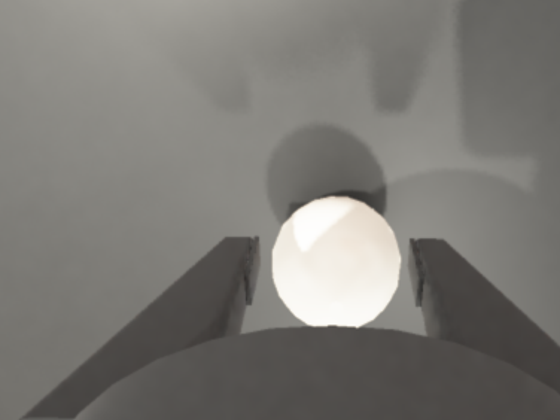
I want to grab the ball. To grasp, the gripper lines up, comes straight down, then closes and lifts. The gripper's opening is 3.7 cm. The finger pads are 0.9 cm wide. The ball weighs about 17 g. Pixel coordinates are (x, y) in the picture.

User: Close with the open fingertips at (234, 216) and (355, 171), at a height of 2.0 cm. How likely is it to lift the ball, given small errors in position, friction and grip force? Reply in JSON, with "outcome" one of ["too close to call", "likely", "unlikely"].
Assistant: {"outcome": "unlikely"}
